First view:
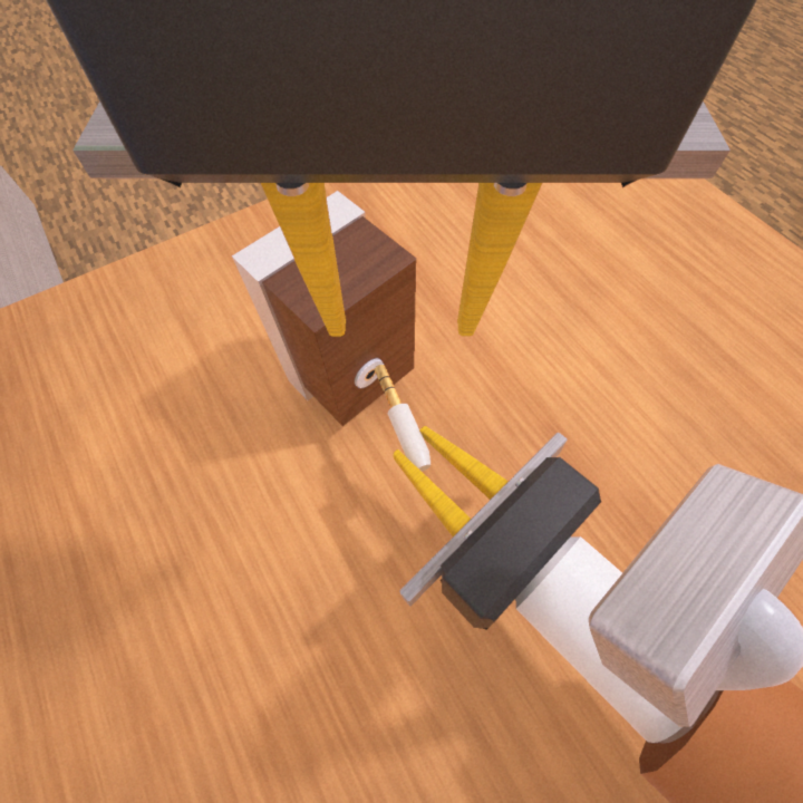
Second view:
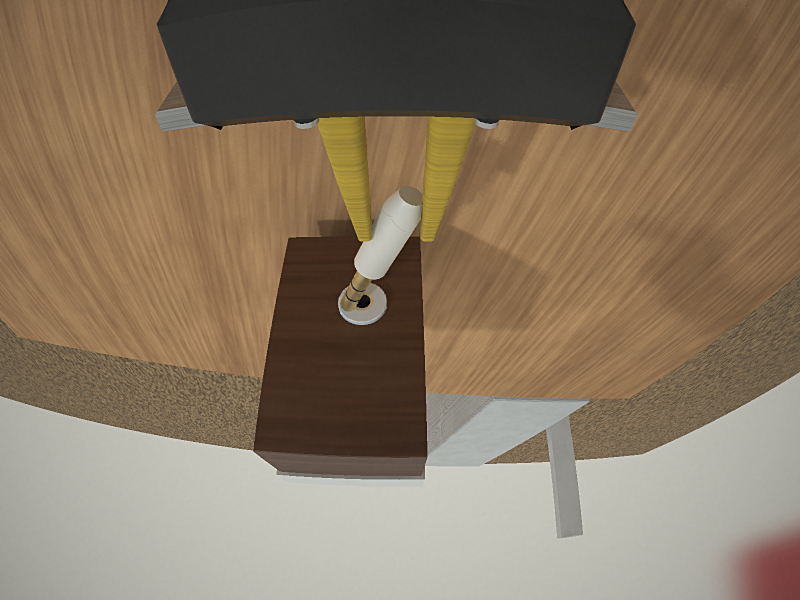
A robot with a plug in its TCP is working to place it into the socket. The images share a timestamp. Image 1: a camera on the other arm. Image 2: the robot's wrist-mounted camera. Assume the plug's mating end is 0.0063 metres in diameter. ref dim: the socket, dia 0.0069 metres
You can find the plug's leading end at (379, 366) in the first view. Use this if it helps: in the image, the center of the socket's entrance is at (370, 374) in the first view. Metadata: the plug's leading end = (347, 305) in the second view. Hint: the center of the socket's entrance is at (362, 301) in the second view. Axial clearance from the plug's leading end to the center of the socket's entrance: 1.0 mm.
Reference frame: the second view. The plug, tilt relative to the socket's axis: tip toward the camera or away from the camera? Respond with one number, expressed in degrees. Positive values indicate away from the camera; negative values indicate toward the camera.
5.9
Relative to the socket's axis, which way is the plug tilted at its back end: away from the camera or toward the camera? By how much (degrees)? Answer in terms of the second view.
toward, 5.9°
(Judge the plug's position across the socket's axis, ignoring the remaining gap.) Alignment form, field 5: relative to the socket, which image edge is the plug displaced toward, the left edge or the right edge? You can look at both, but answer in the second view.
Left edge
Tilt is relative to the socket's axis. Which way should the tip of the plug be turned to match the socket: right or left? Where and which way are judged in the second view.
Right
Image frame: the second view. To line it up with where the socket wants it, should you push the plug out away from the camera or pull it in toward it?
Push out
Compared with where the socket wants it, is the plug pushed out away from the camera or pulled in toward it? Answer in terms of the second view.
Pulled in
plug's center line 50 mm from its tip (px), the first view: (411, 441)
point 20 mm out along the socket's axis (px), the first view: (393, 397)
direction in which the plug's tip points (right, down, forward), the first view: [-0.37, -0.81, 0.46]
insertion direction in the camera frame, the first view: [-0.68, -0.65, 0.34]
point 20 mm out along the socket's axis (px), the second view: (358, 271)
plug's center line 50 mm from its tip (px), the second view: (391, 229)
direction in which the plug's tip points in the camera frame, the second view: [-0.37, 0.49, 0.79]
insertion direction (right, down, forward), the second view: [0.00, 0.55, 0.83]
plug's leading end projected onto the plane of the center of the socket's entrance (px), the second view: (347, 307)
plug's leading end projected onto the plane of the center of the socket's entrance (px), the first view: (377, 365)
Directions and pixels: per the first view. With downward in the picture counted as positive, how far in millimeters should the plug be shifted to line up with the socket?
+6.6 mm
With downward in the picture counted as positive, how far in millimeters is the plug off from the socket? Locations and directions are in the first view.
-6.6 mm
